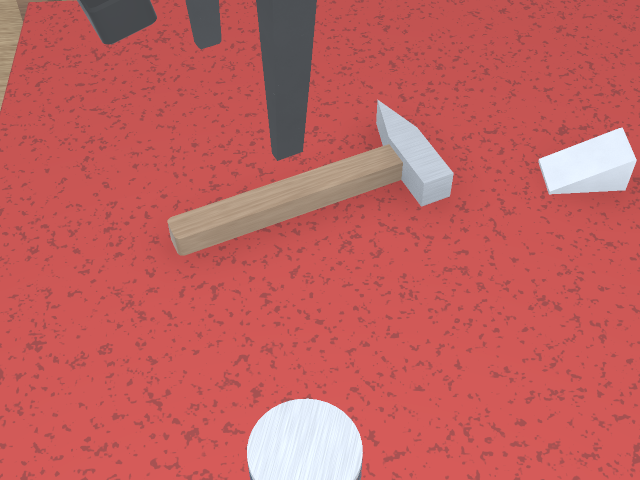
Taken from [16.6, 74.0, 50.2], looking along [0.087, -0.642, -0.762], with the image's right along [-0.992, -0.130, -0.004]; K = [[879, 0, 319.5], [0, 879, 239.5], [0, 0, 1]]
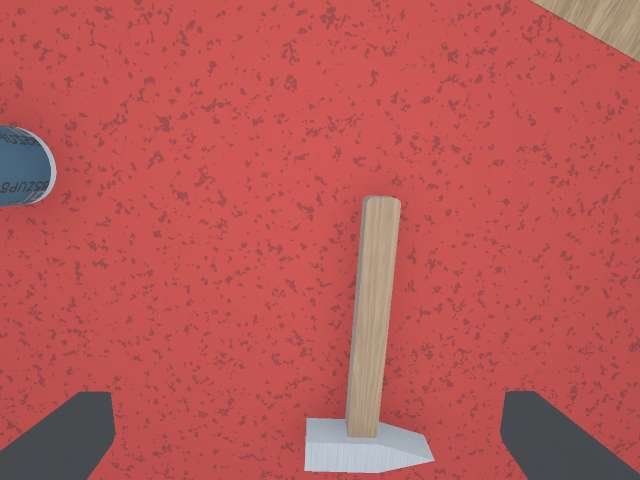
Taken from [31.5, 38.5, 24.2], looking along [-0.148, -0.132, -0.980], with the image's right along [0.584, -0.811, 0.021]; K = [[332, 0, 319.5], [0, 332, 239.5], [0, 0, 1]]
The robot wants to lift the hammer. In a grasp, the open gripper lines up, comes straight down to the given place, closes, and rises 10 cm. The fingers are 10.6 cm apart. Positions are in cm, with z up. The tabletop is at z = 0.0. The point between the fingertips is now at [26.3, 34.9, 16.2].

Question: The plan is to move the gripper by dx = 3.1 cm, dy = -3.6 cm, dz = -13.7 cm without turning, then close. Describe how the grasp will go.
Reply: The fingers miss it, and close on air.
